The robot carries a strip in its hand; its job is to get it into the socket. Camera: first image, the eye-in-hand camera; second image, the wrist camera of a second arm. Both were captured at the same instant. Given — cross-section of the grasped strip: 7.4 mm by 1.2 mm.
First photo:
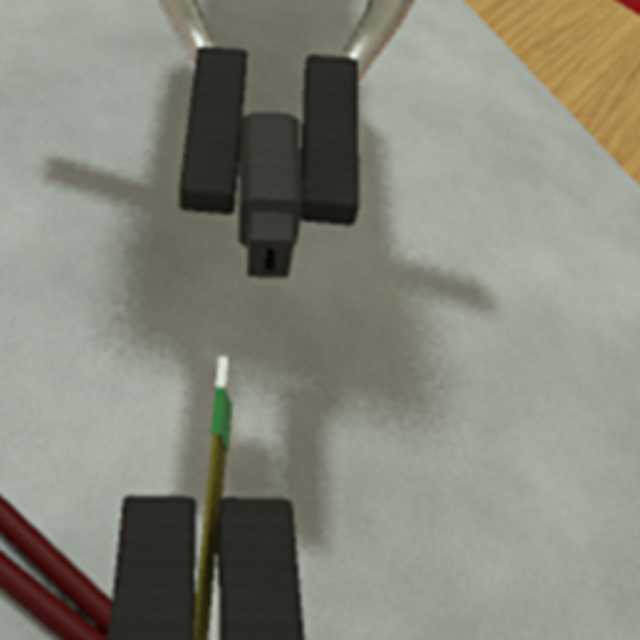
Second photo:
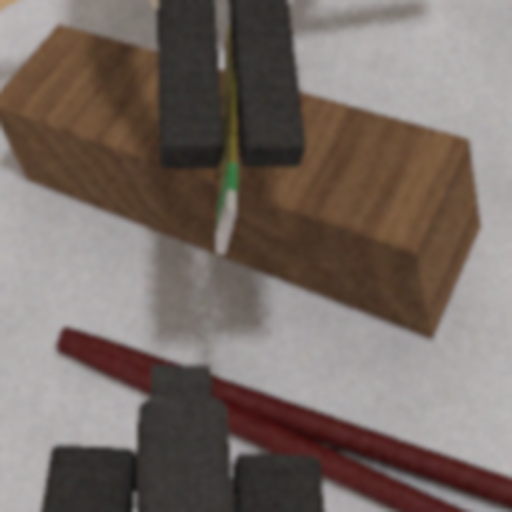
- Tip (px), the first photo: (227, 367)
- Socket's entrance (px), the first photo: (270, 261)
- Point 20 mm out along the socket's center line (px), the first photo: (271, 389)
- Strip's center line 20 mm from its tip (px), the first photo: (211, 526)
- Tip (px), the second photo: (226, 232)
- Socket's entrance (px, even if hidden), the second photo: (179, 403)
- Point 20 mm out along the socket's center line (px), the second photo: (175, 281)
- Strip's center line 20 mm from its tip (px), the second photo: (228, 140)
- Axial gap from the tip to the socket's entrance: 20.1 mm
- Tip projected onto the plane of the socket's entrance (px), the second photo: (237, 350)
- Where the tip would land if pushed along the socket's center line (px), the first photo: (229, 235)
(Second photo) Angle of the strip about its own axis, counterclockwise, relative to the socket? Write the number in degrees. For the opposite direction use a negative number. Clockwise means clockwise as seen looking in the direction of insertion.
10
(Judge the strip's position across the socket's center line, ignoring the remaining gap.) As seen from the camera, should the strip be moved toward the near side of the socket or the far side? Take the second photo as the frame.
far
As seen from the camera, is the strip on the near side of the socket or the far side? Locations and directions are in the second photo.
near
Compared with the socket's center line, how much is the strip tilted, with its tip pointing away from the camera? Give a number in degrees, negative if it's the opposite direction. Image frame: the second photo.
0
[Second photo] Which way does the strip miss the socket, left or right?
right
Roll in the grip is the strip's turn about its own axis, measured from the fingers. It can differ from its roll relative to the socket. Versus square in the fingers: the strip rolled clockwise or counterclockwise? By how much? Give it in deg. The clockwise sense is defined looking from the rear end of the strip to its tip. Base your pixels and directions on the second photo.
Counterclockwise, 10°
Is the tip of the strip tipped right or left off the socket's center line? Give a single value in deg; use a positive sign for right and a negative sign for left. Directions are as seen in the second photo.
-5
